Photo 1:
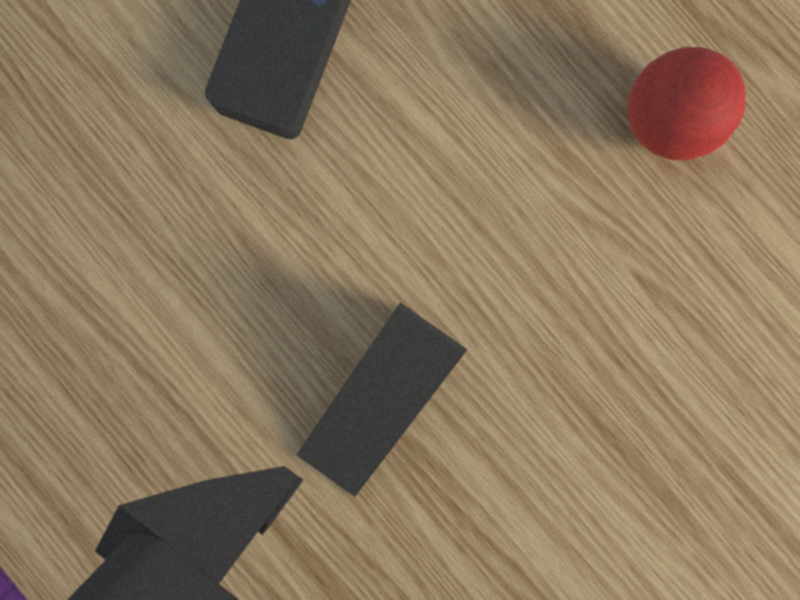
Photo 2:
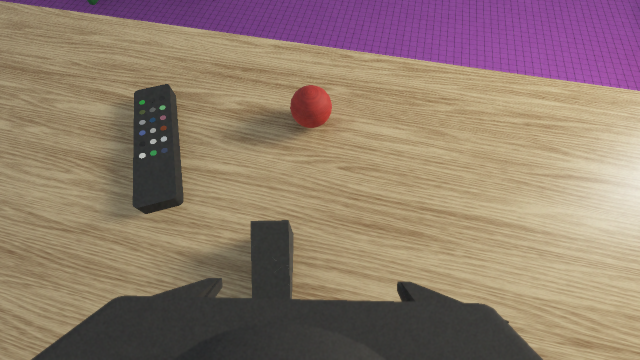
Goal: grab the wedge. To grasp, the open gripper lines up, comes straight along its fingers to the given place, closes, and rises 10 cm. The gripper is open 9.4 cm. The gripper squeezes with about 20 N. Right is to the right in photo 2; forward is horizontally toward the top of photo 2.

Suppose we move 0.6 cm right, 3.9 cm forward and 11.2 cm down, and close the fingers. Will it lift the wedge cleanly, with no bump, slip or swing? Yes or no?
No

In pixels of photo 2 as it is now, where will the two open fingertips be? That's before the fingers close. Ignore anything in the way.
(272, 255) and (372, 257)

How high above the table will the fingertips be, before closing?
1.3 cm
